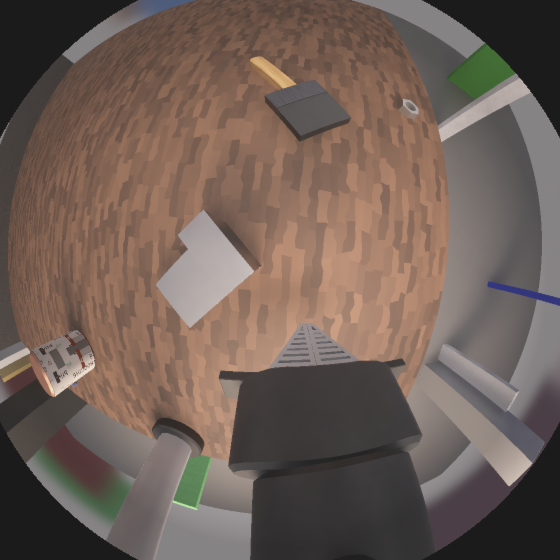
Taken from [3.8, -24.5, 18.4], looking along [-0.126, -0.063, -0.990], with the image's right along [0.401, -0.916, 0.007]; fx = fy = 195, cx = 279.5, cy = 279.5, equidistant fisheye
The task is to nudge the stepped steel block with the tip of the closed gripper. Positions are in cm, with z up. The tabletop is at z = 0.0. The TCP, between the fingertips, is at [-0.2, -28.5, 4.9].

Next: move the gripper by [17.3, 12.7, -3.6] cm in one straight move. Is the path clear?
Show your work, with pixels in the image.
Path of the gripper's tip: [306, 325] to [252, 108]
Height above the table: 4.9 cm to 1.3 cm
Nothing is in the way.
Answer: Yes

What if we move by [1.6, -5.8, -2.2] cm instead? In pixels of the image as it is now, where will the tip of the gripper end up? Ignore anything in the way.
[366, 322]

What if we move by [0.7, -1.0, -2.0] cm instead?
[316, 313]
